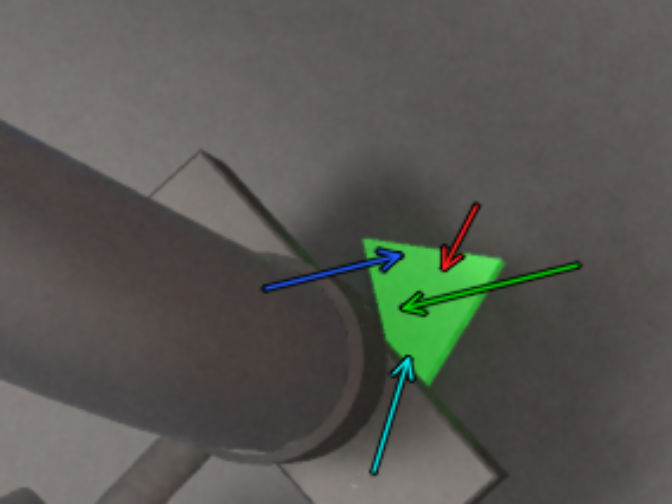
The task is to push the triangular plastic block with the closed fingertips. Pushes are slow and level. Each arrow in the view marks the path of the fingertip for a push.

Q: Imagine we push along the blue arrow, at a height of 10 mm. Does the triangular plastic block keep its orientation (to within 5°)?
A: No.
